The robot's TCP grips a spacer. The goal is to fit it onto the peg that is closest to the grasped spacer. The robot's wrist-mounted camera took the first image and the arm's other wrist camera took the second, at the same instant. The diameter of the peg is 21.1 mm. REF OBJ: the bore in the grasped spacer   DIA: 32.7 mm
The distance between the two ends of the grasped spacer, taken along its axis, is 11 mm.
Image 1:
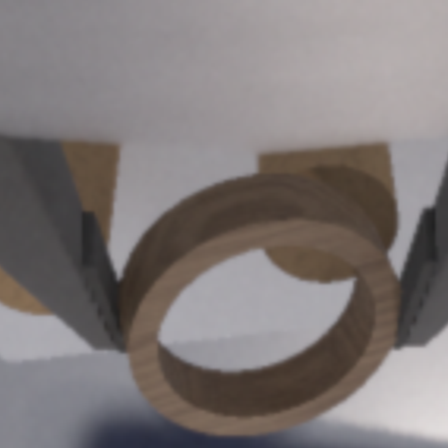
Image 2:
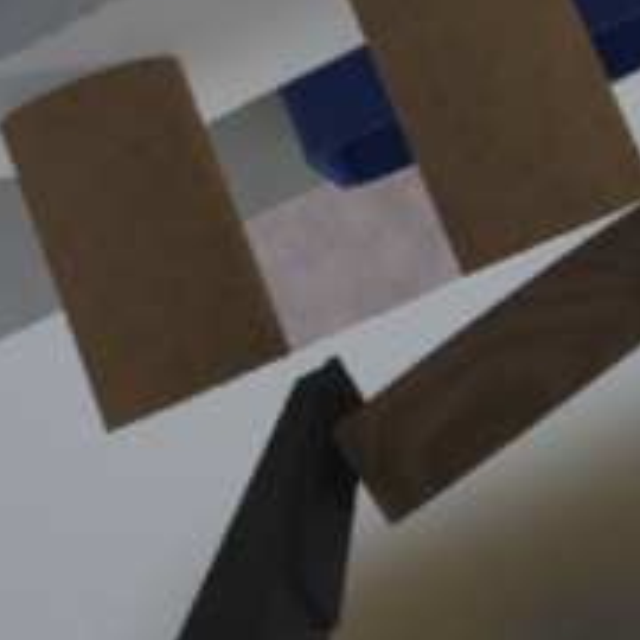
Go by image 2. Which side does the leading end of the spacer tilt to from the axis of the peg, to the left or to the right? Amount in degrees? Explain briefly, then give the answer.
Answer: Leading end at [494, 314]
10 mm back along its center line: [551, 397]
If it were straight, that would be at [533, 407]
The difference has a component of 21.0 px to the right
At about 9.77 px/mm, that's 21.0 / 9.77 = 2.1 mm
Its back end leans asin(2.1 / 10) = 12° that way, so its leading end points to the left
So: Left, 12°
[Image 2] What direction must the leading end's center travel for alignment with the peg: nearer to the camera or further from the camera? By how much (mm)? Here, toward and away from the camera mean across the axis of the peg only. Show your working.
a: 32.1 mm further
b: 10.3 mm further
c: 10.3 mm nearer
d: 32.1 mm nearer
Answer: Image 2: leading end at [494, 314], peg at [560, 235]
Image 1: leading end at [251, 291], peg at [328, 227]
Let g be the gap along the axis, d the offset away from image 2's camera, and s the offset to the right in image 2
s ≈ -9.4 mm
In image 2 it looks 4.7 mm out along the axis: 1.0 g + 0.01 d = 4.7
In image 1 it looks 8.1 mm out along the axis: 0.61 g + 0.75 d + 0.26 s = 8.1
Solving: g = 4.6 mm, d = 10.3 mm
So: c
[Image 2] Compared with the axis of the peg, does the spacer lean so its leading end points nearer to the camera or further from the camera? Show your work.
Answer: If it were straight, the spacer would be seen about 91° from end-on
It's seen about 88° from end-on
Its back end leans 91 - 88 = 3° nearer to the camera, so its leading end points further from the camera
So: Further
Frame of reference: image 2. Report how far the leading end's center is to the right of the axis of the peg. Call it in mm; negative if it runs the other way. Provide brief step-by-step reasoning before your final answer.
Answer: Leading end at [494, 314], peg at [560, 235]
Gap along the axis ≈ 4.6 mm
Pushed straight on, it lands at [476, 272]
Its miss has a component of 92.0 px to the left
Scale that way ≈ 9.83 px/mm
Offset = 92.0 / 9.83 = 9.4 mm
So: -9.4
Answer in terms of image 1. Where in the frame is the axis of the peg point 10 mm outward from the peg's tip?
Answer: [331, 271]
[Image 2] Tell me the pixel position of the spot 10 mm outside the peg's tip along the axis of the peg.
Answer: [602, 331]
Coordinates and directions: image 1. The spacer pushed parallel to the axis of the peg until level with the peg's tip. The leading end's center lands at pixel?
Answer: [251, 271]
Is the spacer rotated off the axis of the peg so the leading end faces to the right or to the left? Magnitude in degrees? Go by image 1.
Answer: Left, 13°
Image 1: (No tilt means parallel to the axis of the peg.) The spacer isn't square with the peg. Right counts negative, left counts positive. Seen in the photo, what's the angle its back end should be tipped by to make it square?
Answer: 13°
